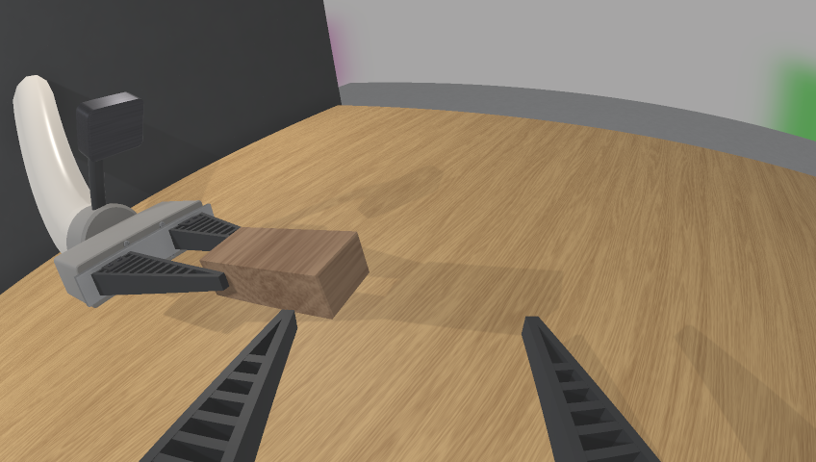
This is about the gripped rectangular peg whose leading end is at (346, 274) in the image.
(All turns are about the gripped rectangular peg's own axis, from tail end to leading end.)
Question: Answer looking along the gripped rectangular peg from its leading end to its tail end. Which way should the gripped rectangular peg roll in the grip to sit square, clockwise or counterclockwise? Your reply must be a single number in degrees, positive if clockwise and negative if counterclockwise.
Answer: +7
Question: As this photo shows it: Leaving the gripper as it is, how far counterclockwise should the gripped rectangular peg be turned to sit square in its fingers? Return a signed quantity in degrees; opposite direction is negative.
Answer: -7
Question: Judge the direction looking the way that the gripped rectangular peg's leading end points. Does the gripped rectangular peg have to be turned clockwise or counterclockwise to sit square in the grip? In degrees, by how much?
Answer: counterclockwise, 7°
